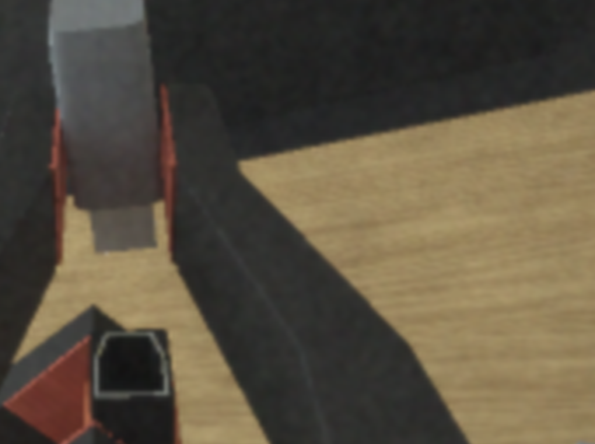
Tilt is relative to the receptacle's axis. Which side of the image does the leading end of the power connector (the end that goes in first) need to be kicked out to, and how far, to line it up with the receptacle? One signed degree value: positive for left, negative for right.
5°
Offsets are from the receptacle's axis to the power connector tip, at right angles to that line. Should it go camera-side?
Yes.
